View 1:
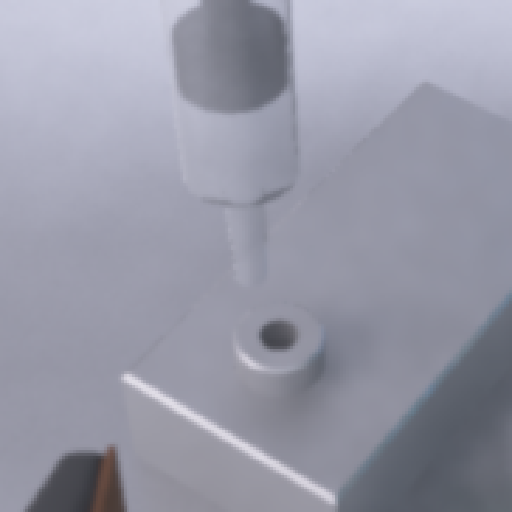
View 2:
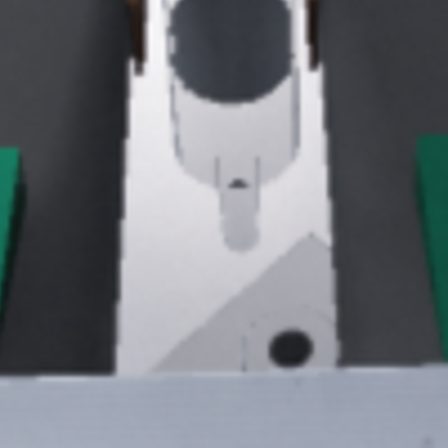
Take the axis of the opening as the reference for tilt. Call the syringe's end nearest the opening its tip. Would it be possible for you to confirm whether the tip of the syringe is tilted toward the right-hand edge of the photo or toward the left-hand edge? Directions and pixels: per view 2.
It is tilted toward the left-hand edge.

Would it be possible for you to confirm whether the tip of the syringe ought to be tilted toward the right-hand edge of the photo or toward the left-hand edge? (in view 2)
It ought to be tilted toward the right-hand edge.

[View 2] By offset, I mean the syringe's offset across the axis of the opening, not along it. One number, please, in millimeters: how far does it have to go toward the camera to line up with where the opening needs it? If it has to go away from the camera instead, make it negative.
+4.1 mm

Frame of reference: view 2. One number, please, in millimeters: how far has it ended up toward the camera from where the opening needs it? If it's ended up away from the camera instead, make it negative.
-4.1 mm

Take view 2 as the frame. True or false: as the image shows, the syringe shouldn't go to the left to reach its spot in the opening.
True
